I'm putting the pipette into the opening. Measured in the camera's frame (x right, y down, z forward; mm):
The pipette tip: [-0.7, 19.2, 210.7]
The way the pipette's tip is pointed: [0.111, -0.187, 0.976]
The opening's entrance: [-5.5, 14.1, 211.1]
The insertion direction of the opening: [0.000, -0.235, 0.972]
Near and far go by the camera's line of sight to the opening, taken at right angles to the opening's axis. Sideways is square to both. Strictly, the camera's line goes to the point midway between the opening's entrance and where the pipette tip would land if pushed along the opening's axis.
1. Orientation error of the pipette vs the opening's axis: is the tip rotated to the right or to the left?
Right
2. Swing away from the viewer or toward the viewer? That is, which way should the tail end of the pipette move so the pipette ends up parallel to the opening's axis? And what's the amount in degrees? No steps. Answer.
Away, 2°
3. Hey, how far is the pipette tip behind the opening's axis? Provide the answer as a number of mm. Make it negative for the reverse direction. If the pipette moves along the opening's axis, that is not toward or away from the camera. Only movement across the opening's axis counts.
+4.6
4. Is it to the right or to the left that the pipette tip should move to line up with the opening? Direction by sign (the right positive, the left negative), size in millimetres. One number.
-4.9
